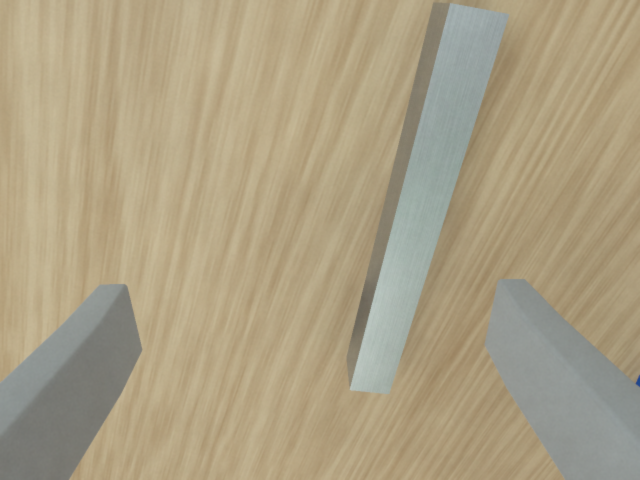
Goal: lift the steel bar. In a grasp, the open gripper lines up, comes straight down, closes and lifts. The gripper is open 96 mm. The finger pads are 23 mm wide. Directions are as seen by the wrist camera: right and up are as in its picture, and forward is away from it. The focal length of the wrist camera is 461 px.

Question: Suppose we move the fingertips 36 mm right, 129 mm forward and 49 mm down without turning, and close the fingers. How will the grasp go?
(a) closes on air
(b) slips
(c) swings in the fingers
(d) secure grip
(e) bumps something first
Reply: c

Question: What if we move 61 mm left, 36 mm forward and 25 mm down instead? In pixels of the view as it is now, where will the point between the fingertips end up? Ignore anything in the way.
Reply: (138, 371)

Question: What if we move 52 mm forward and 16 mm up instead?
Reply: (315, 251)
